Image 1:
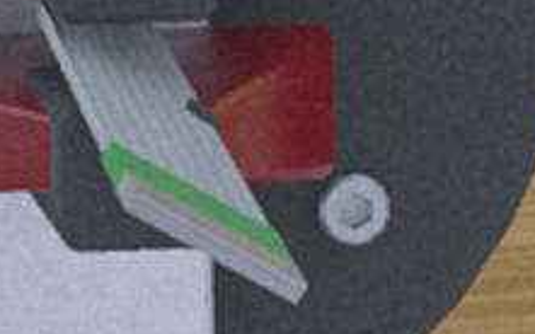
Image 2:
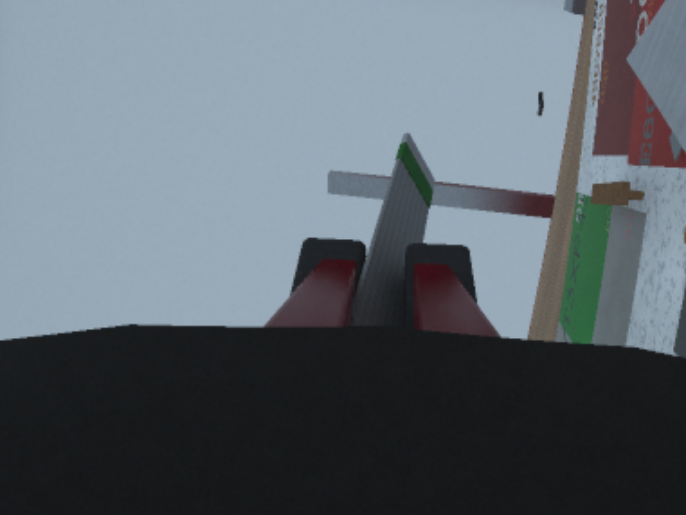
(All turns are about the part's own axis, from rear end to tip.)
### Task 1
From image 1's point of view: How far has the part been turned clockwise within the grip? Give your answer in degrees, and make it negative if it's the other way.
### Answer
31
